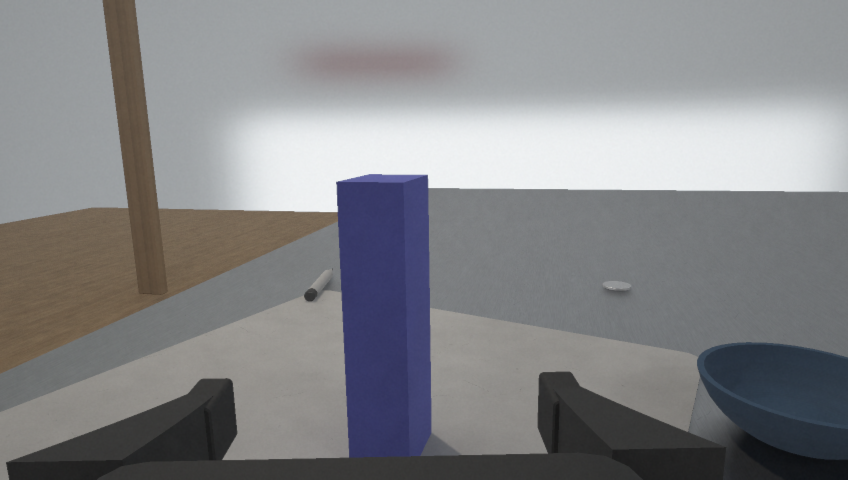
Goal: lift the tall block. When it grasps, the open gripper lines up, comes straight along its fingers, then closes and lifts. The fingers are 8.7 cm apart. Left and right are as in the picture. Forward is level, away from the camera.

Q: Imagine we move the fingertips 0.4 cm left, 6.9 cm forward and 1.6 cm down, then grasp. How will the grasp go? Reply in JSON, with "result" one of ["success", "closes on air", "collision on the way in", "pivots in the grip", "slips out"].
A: {"result": "success"}

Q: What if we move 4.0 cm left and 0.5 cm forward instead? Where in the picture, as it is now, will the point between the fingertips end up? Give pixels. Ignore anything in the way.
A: (253, 397)

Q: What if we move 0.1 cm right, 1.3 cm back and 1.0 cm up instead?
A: (385, 392)
